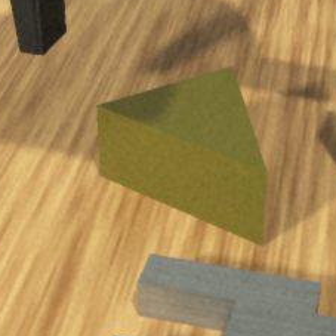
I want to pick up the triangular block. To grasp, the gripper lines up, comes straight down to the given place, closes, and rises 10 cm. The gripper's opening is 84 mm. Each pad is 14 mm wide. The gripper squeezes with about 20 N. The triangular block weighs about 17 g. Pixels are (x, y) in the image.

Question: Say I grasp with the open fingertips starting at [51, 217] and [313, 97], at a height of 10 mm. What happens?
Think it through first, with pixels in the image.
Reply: Way in: clear.
The fingers overlap it by 12 mm from their tips.
Width at the pads: 32 mm
Once gripped, the pads press on it about 25° from head-on.
Weight: about 17 g
Center of mass: [196, 148], 1 mm horizontally from the middle of where it's gripped
The pads can hold that.
Answer: It's held firmly, and lifts cleanly.
